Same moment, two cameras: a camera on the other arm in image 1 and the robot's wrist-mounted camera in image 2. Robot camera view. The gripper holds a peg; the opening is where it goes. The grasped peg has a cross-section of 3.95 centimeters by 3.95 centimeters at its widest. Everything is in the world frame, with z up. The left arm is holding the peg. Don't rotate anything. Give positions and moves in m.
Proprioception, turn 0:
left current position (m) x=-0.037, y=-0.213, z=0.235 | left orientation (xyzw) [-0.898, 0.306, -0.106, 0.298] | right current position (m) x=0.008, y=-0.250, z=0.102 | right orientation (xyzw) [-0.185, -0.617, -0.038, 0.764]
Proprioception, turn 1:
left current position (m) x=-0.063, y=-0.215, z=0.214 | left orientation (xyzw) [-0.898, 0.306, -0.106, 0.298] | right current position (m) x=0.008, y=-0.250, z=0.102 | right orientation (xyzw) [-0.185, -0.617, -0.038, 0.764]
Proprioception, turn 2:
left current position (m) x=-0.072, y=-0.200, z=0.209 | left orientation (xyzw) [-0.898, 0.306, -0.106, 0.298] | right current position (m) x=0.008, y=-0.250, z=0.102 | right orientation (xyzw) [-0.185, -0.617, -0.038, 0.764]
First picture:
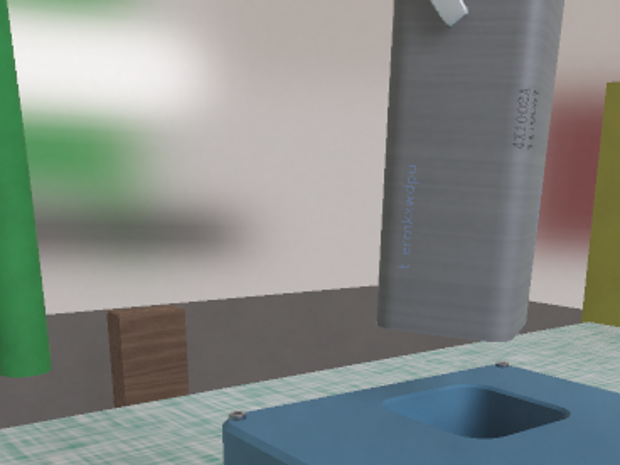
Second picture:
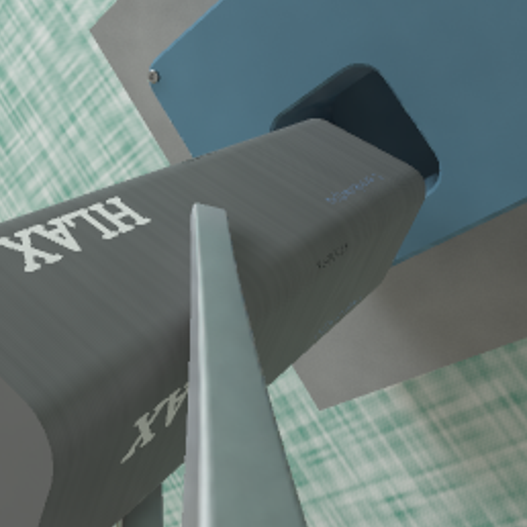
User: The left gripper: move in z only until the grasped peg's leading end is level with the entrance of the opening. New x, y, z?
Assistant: x=-0.072, y=-0.200, z=0.185

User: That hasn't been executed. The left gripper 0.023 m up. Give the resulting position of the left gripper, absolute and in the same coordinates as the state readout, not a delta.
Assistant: x=-0.072, y=-0.200, z=0.232
